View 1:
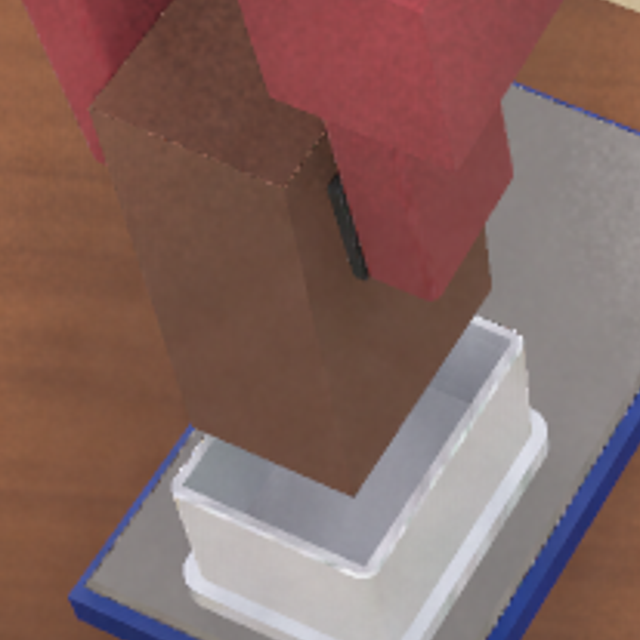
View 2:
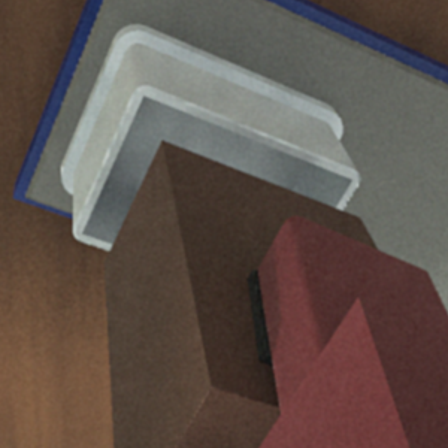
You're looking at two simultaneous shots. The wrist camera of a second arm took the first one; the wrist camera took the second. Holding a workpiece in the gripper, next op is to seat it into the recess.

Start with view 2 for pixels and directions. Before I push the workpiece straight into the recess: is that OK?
Yes. It's lined up and straight, so slide it straight in.
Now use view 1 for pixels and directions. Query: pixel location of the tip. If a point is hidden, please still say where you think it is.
[344, 357]
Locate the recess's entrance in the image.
[350, 411]
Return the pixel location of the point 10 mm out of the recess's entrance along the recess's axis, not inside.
[340, 363]
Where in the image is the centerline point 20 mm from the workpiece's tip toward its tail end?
[321, 250]
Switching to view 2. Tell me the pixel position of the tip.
[232, 239]
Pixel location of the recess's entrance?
[217, 206]
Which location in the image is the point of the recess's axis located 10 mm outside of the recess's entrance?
[226, 238]
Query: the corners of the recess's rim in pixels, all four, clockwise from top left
[143, 95], [353, 179], [279, 301], [81, 233]
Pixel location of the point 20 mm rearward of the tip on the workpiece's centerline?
[254, 315]
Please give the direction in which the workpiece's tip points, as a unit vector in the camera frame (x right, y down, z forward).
[-0.10, -0.56, 0.82]
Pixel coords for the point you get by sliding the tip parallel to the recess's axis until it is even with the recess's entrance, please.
[223, 209]
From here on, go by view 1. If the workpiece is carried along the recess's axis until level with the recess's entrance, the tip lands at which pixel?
[354, 405]
